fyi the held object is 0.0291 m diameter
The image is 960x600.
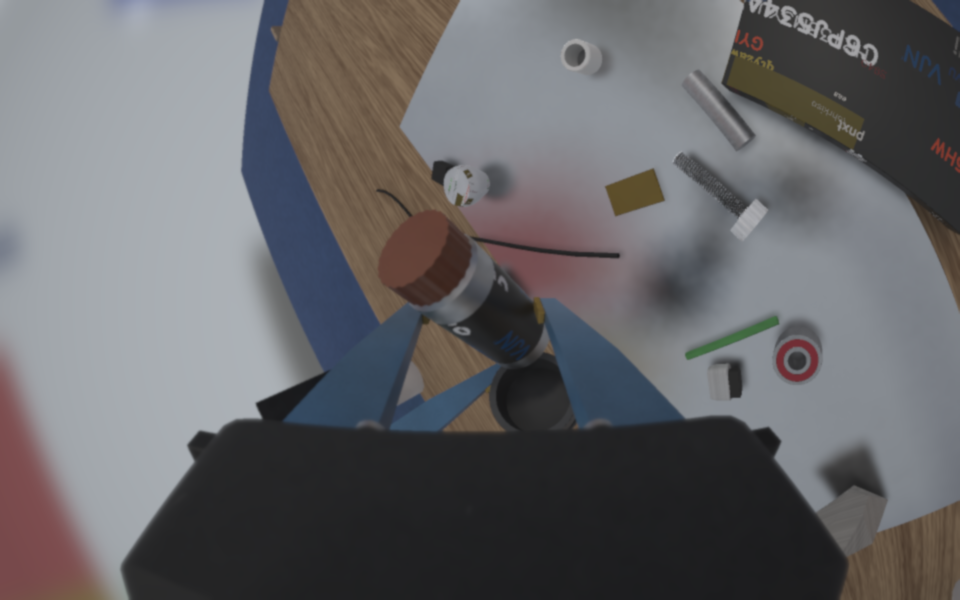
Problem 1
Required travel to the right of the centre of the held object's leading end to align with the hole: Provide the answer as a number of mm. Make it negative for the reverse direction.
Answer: 3.1

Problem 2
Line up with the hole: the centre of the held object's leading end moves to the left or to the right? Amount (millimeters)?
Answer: right, 3.1 mm

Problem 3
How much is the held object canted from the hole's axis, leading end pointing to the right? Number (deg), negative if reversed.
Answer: 17

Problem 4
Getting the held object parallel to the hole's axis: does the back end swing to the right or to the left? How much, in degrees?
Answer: right, 17 degrees

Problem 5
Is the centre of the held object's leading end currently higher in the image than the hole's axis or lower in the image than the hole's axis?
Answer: higher

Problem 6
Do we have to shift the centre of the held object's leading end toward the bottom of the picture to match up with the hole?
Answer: yes

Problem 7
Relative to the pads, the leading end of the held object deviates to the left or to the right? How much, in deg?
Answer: right, 32 degrees

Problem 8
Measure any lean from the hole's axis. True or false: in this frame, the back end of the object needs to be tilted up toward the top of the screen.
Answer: False

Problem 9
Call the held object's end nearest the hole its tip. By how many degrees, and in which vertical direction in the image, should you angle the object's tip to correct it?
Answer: 9° up
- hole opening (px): [532, 394]
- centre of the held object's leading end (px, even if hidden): [520, 338]
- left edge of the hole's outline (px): [495, 396]
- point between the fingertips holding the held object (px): [483, 302]
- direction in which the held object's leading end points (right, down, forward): [0.53, 0.45, 0.72]
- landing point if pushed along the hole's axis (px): [524, 343]
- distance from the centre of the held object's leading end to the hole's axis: 23.5 mm
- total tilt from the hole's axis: 19 degrees
